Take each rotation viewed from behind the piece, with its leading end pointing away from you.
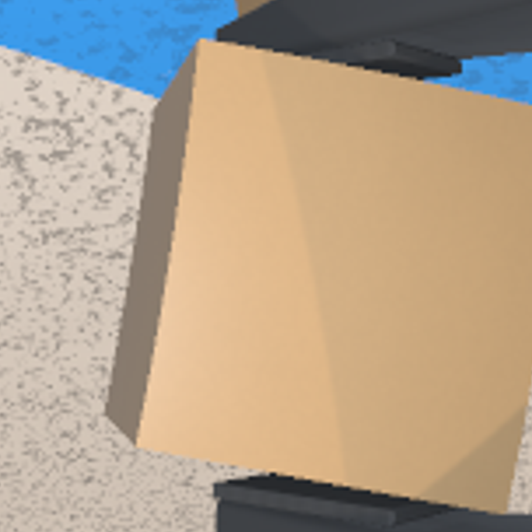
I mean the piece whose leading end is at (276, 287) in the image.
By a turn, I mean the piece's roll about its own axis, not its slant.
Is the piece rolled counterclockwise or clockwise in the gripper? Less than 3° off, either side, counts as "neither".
clockwise
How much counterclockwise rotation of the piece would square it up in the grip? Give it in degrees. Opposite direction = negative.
9.9
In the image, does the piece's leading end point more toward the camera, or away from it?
away
